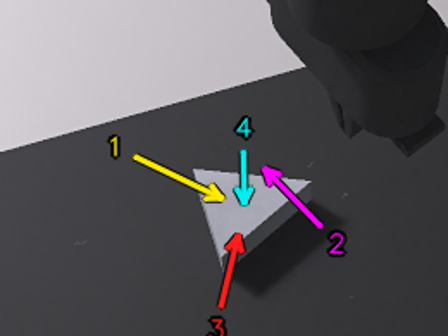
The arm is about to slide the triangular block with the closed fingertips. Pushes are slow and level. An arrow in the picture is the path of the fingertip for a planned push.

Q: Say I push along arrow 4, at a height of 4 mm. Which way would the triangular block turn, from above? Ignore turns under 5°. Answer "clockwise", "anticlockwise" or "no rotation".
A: no rotation
